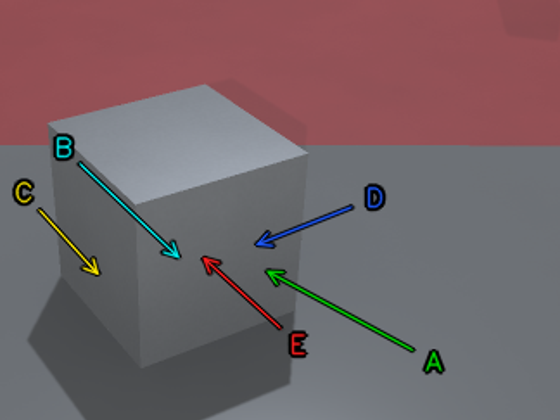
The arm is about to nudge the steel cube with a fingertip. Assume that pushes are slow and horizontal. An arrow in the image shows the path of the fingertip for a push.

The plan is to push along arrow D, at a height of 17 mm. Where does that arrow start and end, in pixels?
From (351, 207) to (257, 244)

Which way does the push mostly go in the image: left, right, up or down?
left

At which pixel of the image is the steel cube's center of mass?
(174, 219)

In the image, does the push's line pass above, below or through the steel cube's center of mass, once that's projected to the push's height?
Below it

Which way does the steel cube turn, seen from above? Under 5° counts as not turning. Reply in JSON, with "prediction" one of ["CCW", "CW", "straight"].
{"prediction": "CW"}
